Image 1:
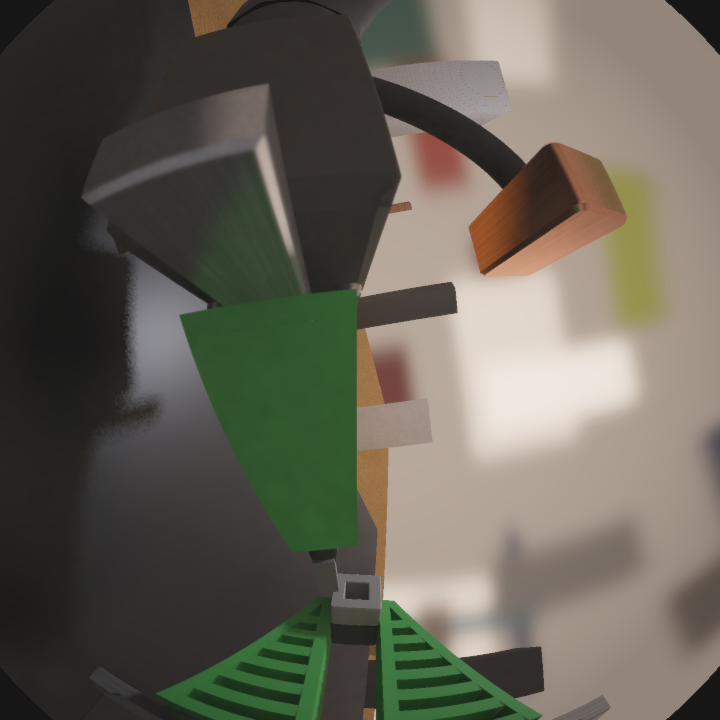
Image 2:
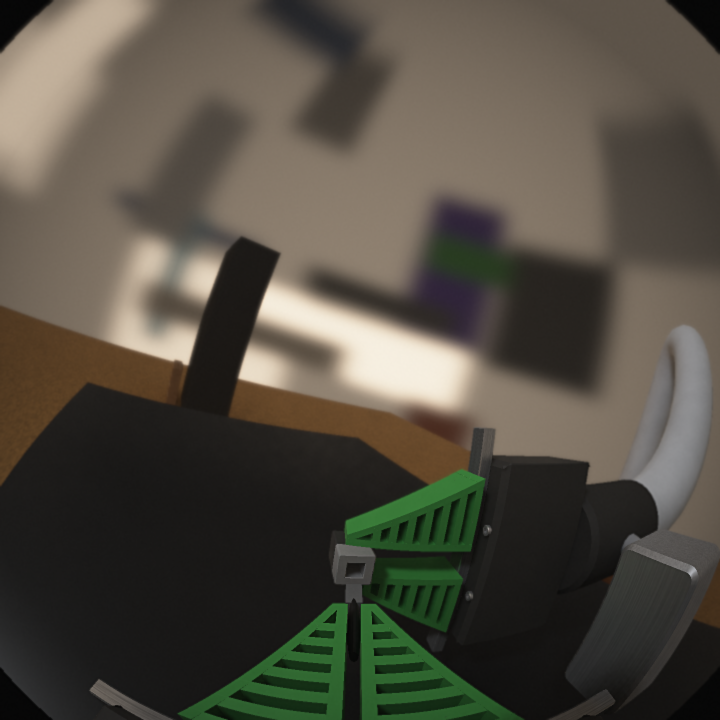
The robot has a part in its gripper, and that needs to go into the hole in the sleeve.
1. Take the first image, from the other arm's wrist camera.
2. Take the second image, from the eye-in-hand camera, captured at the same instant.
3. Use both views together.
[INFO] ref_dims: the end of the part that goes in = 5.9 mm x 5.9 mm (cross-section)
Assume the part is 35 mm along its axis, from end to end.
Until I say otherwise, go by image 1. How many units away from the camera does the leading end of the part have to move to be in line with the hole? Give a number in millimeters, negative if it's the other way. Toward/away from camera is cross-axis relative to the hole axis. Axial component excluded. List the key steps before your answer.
Image 1: tip at [328, 586], hole at [356, 590]
Image 2: tip at [353, 589], hole at [355, 570]
Let g be the gap along the axis, d the offset away from image 1's camera, and s the offset to the right in image 1
s ≈ -8.2 mm
In image 1 it looks 0.7 mm out along the axis: 0.62 g + 0.78 d + 0.05 s = 0.7
In image 2 it looks 7.1 mm out along the axis: 0.55 g - 0.28 d - 0.79 s = 7.1
Solving: g = 1.3 mm, d = 0.4 mm
Answer: -0.4
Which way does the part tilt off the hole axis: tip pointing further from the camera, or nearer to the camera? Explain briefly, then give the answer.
If it were straight, the part would be seen about 39° from end-on
It's seen about 49° from end-on
Its tail end leans 49 - 39 = 10° further from the camera, so its tip points nearer to the camera
Answer: nearer
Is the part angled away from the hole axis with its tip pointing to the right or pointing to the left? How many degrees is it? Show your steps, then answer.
Tip at [328, 586]
10 mm back along its center line: [324, 560]
If it were straight, that would be at [327, 564]
The difference has a component of 3.7 px to the left
At about 3.69 px/mm, that's 3.7 / 3.69 = 1.0 mm
Its tail end leans asin(1.0 / 10) = 6° that way, so its tip points to the right
Answer: right, 6°
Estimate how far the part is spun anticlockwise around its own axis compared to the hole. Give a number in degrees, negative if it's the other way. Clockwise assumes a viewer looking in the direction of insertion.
+7
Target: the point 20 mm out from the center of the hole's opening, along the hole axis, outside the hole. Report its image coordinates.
[359, 544]
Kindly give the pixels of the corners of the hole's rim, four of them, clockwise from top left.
[346, 581], [368, 583], [368, 599], [344, 598]
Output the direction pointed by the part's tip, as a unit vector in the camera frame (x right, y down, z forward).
[0.07, 1.00, -0.05]
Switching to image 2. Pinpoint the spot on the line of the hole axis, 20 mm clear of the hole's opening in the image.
[366, 600]
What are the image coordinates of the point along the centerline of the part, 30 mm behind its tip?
[353, 645]
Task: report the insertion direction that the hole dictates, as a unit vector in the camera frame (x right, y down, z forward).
[-0.19, 0.16, 0.97]
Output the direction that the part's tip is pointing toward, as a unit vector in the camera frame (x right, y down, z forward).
[-0.02, 0.07, 1.00]
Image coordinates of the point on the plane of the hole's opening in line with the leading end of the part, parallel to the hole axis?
[353, 587]
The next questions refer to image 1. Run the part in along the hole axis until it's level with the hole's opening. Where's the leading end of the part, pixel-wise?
[328, 589]
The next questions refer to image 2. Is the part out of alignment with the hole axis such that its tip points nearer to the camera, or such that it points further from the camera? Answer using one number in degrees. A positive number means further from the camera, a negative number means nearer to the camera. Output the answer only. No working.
-3
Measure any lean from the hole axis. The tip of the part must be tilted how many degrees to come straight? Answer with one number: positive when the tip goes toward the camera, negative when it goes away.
-3°
